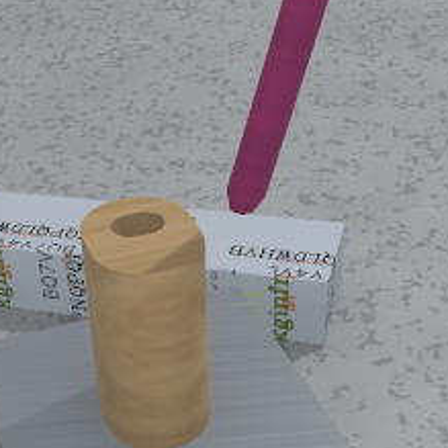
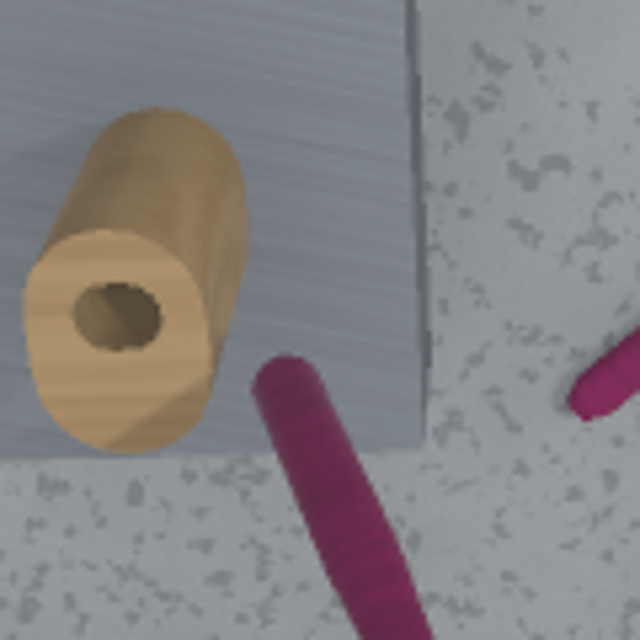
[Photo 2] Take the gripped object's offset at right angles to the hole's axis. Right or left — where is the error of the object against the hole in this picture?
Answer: Right
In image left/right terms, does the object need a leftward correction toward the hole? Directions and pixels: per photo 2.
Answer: Yes
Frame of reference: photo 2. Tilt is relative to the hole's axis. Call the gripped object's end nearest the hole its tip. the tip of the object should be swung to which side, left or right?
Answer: right
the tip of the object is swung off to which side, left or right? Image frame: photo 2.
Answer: left
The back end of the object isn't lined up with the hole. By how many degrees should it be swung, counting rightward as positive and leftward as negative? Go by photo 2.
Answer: -16°
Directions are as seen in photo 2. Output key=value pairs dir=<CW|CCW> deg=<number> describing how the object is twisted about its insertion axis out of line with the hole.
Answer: dir=CCW deg=15
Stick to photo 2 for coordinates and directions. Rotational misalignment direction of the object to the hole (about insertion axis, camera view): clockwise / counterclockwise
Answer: counterclockwise
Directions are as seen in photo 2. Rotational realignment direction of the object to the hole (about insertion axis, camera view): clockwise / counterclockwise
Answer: clockwise
